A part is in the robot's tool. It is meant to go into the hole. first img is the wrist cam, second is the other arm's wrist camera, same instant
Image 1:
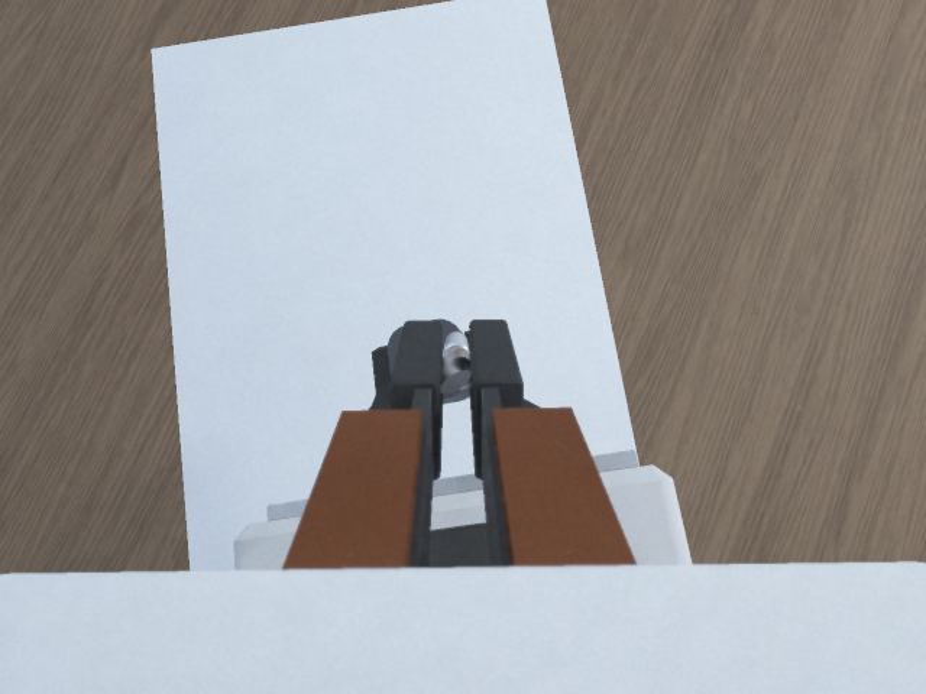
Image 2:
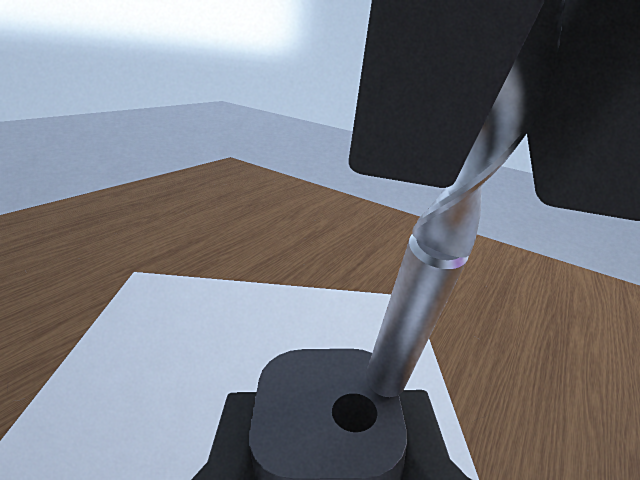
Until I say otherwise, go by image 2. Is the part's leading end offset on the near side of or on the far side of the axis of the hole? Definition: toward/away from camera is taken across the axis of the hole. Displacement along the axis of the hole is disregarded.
far side

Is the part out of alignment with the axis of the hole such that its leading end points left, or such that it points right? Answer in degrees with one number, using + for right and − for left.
-8.2

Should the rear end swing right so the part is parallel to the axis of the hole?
no

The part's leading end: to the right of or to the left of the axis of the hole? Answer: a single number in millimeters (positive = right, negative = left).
+5.4

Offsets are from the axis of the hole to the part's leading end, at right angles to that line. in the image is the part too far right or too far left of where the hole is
too far right

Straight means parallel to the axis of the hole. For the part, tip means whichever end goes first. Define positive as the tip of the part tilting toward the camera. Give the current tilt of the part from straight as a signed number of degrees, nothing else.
-13.9
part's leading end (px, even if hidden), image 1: (456, 342)
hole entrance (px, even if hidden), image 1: (441, 364)
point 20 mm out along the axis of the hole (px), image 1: (430, 358)
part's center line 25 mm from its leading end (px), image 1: (456, 351)
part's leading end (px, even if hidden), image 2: (385, 379)
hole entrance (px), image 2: (354, 411)
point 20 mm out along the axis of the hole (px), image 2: (357, 327)
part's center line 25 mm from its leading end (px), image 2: (417, 300)
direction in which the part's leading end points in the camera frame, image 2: [-0.08, 0.73, 0.68]
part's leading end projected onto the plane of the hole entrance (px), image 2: (384, 383)
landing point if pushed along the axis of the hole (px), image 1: (456, 343)
